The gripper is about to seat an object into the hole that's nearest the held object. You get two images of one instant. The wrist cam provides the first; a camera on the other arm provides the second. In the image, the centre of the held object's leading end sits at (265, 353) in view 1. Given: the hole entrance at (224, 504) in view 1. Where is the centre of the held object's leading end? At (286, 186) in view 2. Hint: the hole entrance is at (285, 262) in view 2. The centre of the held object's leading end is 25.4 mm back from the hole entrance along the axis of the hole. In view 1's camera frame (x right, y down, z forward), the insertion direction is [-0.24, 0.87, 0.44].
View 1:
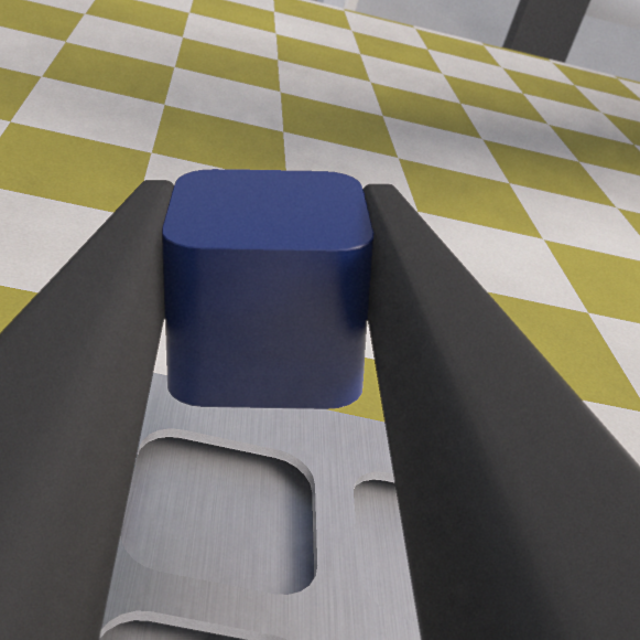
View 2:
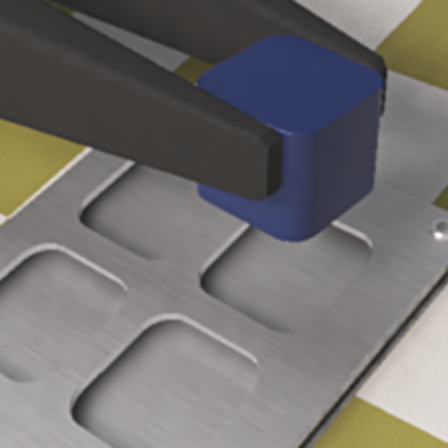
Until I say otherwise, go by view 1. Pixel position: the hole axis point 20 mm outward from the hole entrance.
(254, 403)

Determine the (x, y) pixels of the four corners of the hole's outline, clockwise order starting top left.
(145, 421), (314, 457), (318, 602), (112, 562)

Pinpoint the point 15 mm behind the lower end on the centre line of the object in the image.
(267, 261)

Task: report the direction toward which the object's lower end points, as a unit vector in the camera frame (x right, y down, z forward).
[-0.02, 0.92, 0.40]

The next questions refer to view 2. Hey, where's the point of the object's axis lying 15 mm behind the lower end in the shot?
(289, 120)

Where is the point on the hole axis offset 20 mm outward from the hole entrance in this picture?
(270, 195)

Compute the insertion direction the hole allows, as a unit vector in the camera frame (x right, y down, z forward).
[0.09, 0.76, 0.64]

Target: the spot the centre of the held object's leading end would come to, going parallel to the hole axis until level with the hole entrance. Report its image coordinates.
(304, 273)

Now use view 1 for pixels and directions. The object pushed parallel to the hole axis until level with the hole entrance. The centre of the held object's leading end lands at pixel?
(227, 479)

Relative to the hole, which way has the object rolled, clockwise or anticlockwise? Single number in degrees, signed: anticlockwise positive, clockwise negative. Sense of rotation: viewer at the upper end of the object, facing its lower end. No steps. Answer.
1

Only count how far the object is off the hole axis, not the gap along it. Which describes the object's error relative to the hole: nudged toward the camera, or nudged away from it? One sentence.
It's nudged away from the camera.

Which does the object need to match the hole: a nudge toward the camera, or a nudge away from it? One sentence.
It needs a nudge toward the camera.

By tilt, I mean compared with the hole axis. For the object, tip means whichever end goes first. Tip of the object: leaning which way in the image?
Right

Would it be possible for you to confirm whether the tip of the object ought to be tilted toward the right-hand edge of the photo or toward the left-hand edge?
It ought to be tilted toward the left-hand edge.

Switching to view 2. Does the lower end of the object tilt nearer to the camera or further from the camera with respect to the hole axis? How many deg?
7° nearer
